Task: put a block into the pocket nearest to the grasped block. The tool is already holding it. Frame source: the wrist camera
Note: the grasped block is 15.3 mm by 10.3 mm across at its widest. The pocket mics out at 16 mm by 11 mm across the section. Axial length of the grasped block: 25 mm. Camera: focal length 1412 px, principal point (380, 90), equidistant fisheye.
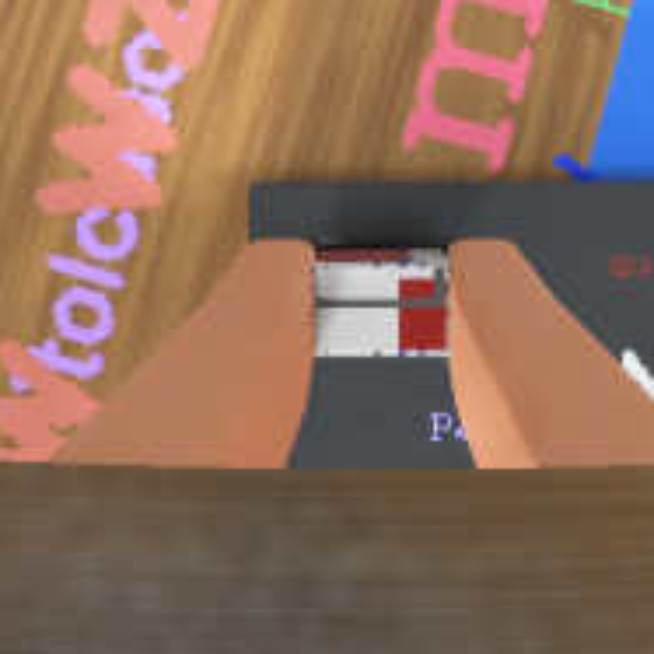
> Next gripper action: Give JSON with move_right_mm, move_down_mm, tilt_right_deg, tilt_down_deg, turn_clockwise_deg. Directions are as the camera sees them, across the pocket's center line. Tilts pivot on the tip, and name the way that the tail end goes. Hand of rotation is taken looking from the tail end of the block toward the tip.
{"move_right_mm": 0.3, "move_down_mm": 0.0, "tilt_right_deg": 0, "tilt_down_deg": 0, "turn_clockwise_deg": 0}
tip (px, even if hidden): (380, 289)
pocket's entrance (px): (382, 287)
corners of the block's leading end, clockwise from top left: (323, 252), (436, 252), (436, 325), (323, 325)
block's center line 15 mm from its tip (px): (380, 300)
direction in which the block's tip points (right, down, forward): [-0.01, 0.05, 1.00]
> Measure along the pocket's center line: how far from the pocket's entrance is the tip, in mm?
Unclear from nearly end-on: roughly 0 to 14 mm. A look from the side would settle it.
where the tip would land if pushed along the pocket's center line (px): (380, 287)
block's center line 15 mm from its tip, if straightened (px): (380, 301)
